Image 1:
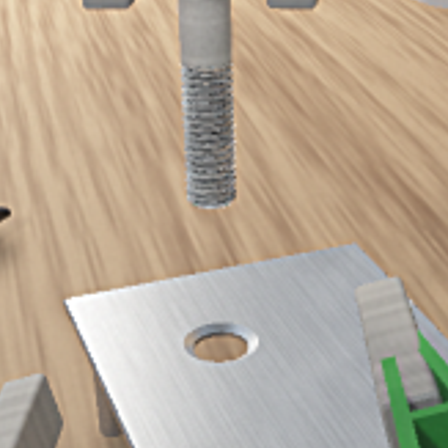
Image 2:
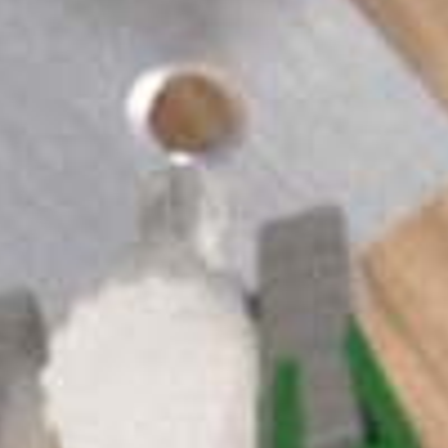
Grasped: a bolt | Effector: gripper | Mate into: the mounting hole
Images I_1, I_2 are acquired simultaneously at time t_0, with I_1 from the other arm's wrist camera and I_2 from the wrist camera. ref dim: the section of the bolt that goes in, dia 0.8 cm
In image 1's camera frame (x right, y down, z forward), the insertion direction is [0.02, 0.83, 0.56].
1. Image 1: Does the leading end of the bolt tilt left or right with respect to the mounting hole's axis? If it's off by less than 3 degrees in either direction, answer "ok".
ok
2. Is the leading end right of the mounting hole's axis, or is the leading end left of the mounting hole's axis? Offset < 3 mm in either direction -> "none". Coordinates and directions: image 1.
none
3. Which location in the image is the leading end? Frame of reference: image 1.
(211, 198)
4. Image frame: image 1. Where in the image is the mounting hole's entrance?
(220, 342)
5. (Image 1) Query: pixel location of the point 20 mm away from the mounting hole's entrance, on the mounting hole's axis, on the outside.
(216, 236)
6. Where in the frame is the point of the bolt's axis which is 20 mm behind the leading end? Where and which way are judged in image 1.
(207, 78)
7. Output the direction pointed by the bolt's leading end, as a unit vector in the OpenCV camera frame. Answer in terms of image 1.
[0.02, 0.83, 0.56]
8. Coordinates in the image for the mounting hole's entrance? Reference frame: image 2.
(188, 117)
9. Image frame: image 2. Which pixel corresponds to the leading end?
(183, 197)
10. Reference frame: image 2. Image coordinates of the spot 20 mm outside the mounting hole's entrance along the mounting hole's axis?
(181, 179)
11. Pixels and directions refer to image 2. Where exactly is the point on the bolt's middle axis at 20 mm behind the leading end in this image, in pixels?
(175, 275)
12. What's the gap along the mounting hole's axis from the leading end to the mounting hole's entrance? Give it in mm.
26.9 mm
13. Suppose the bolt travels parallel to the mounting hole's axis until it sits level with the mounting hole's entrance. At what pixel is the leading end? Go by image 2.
(192, 113)
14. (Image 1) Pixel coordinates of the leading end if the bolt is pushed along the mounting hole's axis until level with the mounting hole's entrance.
(217, 343)
